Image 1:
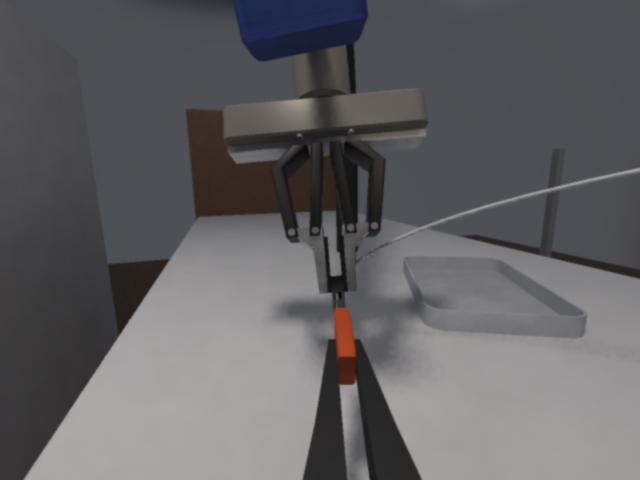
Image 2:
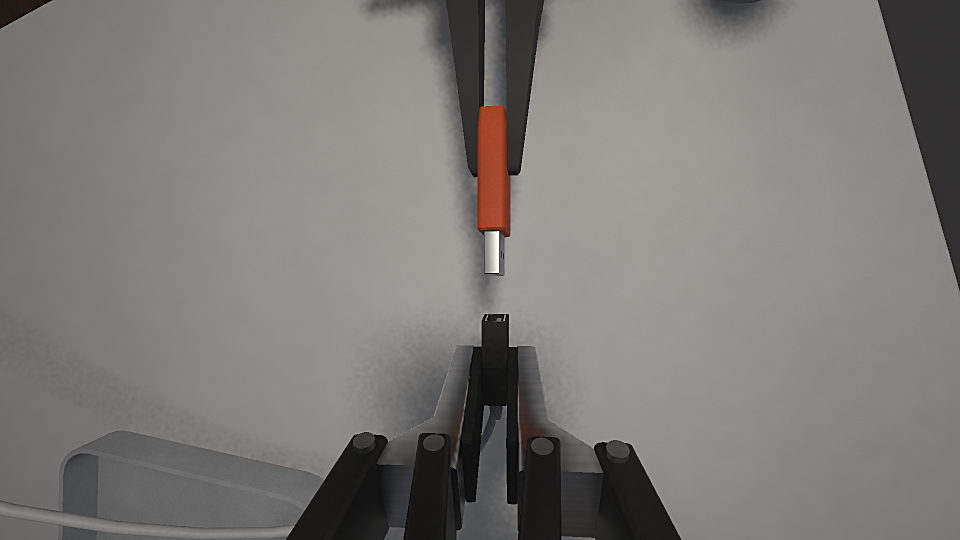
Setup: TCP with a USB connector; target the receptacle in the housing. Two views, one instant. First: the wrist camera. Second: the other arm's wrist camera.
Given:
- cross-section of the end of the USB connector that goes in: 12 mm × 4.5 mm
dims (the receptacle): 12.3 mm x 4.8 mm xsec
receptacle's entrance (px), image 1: (338, 301)
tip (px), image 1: (340, 308)
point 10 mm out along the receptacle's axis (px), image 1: (339, 308)
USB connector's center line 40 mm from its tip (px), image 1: (345, 359)
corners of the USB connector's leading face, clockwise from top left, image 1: (336, 298), (344, 298), (343, 317), (335, 317)
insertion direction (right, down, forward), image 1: [0.01, -0.24, 0.97]
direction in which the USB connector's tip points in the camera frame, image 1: [0.00, -0.35, 0.94]
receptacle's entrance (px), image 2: (495, 317)
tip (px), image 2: (494, 275)
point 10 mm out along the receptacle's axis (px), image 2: (495, 283)
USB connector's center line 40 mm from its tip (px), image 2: (494, 139)
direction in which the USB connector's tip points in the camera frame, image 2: [0.00, 1.00, -0.06]
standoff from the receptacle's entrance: 12.6 mm
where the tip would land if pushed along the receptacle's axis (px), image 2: (494, 318)
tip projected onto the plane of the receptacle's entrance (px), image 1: (338, 298)
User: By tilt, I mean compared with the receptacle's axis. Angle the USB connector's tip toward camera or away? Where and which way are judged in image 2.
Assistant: away
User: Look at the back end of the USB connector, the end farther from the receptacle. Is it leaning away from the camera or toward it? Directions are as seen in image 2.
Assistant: Away
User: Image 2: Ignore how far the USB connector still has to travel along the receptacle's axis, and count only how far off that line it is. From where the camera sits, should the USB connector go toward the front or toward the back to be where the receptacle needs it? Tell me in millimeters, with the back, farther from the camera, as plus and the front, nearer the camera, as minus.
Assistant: +1.6 mm
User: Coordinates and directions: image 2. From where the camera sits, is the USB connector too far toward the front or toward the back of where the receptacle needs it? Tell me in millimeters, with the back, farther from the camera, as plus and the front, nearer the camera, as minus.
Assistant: -1.6 mm
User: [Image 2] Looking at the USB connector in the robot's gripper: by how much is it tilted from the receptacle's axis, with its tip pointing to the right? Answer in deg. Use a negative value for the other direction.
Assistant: 0
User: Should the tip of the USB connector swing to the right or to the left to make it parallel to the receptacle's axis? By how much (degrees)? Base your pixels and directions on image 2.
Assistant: 0 degrees
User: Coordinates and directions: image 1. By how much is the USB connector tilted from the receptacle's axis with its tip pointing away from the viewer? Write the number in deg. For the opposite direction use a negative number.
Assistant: -6
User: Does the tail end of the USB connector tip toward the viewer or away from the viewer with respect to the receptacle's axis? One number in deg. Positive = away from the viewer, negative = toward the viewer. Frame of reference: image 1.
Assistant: 6
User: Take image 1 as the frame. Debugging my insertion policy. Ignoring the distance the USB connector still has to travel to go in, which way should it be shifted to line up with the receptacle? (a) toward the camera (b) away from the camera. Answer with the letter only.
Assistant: b
